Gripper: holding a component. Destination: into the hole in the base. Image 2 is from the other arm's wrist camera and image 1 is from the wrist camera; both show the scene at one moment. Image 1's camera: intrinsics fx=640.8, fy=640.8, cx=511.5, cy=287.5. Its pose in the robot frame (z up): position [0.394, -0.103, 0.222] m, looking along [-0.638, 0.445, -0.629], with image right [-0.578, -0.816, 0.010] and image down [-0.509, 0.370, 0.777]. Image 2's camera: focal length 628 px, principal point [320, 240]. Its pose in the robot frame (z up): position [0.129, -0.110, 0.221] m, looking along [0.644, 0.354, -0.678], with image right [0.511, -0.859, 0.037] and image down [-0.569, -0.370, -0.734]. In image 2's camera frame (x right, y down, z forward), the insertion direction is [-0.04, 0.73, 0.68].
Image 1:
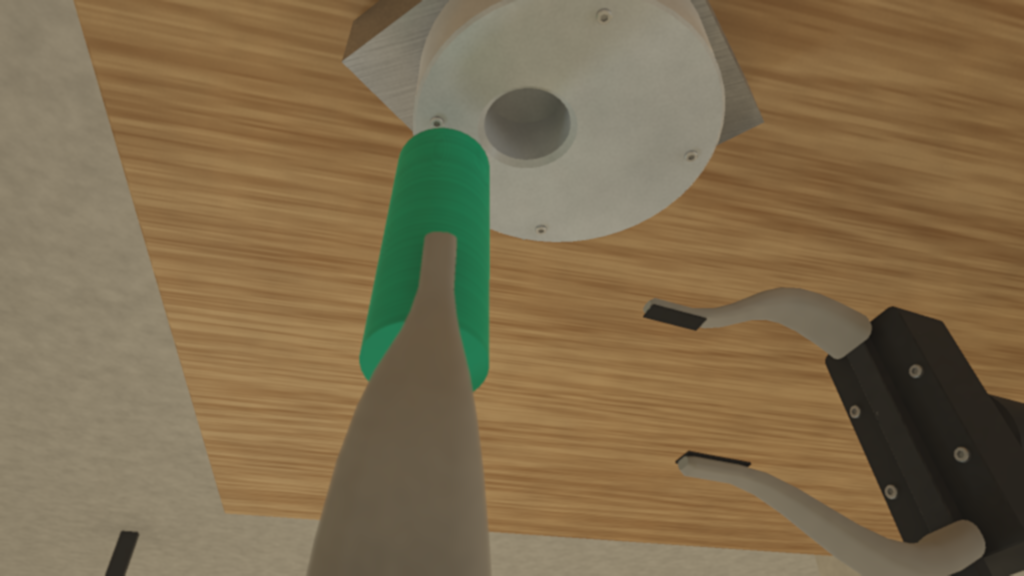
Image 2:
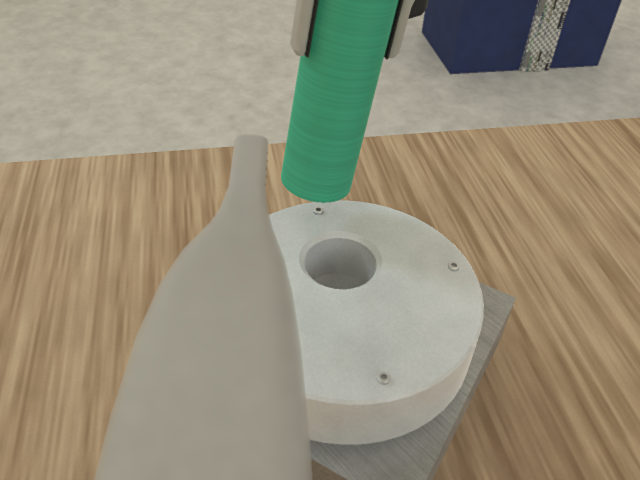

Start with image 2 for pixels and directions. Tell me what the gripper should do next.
Tilt the component's rear end 8 degrees to the left and 3 degrees nearer to the camera, pivoting on its leading end. Shift the component 11.4 mm to the right and 23.2 mm nearer to the camera. Then guide it straight in.
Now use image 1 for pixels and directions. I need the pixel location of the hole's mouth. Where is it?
[527, 129]
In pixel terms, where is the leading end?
[444, 168]
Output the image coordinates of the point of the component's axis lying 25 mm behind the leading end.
[439, 218]
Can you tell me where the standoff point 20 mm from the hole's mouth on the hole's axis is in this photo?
[529, 170]
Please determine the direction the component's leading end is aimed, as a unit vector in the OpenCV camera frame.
[-0.02, -0.68, 0.73]
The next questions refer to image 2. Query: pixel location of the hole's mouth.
[340, 258]
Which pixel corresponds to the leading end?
[316, 181]
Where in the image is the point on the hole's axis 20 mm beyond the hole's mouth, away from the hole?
[343, 219]
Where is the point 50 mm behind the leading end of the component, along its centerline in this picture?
[340, 62]
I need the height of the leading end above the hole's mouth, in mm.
19.2 mm
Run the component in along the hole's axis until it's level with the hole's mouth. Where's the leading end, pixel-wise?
[314, 218]
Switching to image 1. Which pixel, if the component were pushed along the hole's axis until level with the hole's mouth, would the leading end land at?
[447, 129]
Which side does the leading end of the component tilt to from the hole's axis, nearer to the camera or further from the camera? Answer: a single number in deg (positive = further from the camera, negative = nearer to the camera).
+8
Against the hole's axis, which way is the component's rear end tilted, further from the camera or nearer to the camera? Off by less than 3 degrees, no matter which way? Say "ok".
nearer
